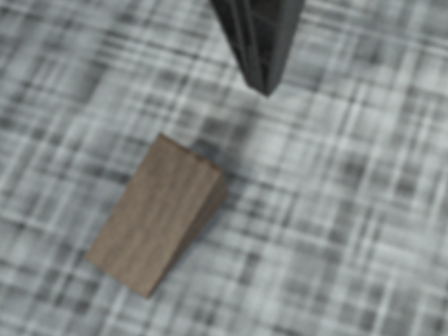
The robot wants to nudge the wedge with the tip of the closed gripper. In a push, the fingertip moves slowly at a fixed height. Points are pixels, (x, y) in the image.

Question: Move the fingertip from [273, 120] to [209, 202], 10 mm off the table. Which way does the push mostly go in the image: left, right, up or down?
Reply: down

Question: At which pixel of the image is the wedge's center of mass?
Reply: [166, 205]

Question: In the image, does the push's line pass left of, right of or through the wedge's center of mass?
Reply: Right of it

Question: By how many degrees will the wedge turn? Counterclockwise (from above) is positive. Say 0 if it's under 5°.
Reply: -13
